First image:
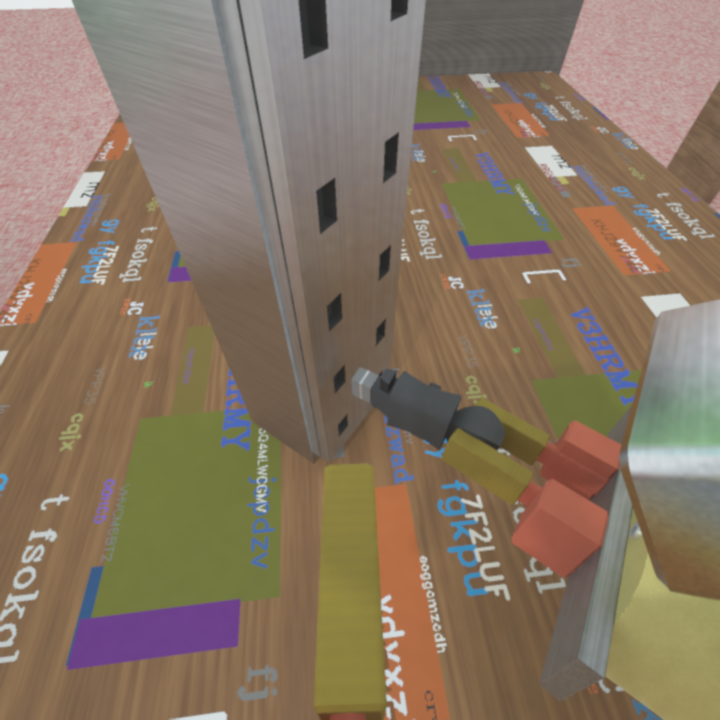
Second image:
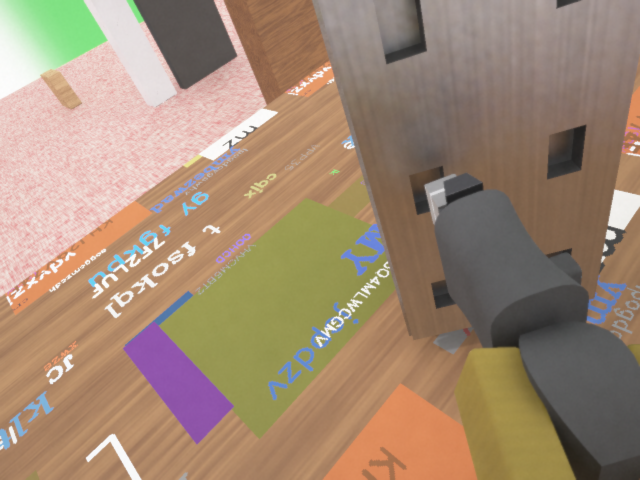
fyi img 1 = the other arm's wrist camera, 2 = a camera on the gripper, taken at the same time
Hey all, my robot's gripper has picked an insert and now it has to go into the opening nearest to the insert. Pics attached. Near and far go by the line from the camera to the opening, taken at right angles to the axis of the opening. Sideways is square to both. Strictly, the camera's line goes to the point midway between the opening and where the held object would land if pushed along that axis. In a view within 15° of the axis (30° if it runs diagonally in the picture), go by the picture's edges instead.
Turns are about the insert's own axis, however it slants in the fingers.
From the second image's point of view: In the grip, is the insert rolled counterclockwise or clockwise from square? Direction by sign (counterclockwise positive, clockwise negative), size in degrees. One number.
19
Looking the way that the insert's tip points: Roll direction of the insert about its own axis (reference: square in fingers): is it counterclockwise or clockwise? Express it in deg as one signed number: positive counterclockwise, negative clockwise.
19
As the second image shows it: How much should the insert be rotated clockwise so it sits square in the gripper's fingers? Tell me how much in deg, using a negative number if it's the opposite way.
19
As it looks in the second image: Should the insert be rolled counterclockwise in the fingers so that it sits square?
No
